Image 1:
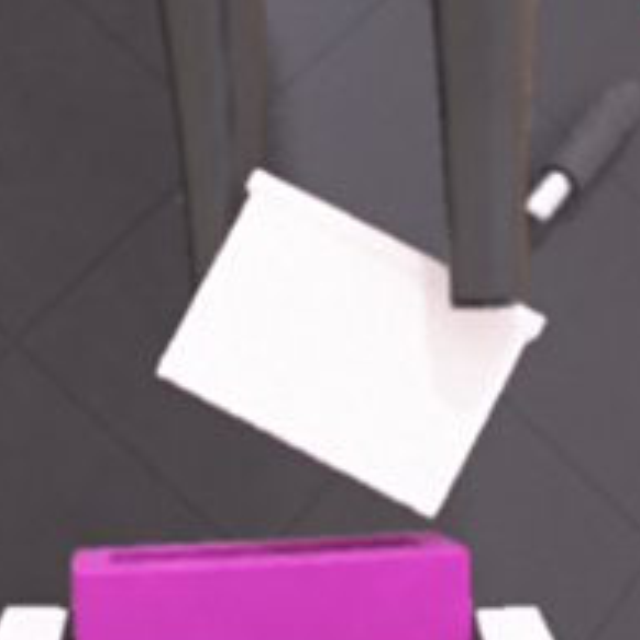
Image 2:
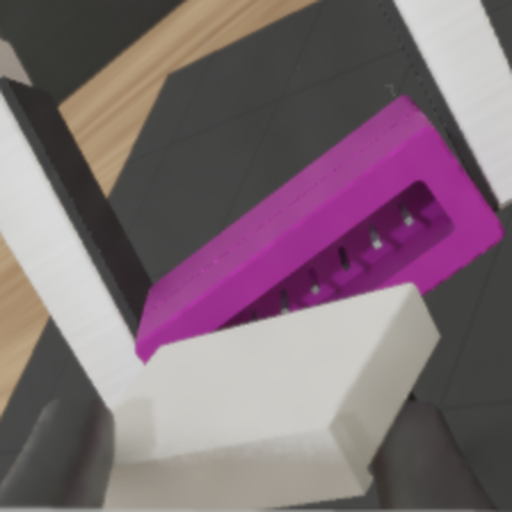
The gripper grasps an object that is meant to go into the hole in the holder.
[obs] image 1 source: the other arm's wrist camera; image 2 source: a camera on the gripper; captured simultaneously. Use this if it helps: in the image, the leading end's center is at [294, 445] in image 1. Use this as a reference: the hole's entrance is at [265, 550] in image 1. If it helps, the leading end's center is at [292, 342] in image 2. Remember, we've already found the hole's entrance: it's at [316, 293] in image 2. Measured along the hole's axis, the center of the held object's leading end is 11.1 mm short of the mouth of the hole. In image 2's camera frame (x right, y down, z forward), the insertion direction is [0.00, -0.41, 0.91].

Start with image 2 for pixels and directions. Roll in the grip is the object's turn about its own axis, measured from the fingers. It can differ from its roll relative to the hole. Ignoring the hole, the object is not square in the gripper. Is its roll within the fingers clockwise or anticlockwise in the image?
Anticlockwise
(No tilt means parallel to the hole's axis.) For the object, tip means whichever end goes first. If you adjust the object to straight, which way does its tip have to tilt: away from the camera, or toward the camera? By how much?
Away from the camera, 15 degrees
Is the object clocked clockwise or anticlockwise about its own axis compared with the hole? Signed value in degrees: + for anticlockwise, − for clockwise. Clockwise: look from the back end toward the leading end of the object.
-11
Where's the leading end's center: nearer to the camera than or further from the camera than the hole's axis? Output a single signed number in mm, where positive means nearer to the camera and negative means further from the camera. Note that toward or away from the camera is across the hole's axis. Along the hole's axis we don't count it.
-1.6
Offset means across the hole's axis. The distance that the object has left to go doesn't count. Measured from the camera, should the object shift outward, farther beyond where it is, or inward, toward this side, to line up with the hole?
Inward
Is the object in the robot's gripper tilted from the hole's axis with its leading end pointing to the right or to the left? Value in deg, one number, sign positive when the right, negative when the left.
26
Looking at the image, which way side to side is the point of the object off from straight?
Right
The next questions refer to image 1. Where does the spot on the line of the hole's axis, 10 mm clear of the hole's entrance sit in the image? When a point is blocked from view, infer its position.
[261, 456]
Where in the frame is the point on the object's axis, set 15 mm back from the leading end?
[361, 320]
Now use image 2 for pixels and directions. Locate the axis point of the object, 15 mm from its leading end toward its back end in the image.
[231, 429]
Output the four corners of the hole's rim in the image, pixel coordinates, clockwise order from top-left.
[179, 355], [420, 176], [458, 229], [218, 402]
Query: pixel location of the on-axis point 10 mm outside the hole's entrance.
[320, 320]
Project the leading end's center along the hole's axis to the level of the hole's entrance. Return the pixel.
[289, 311]
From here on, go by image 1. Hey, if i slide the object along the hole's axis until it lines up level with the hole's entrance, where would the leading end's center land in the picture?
[298, 548]
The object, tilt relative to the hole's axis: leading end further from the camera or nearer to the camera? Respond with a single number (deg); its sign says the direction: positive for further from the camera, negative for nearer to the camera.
-3
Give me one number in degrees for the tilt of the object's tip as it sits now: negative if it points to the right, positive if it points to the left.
+30°
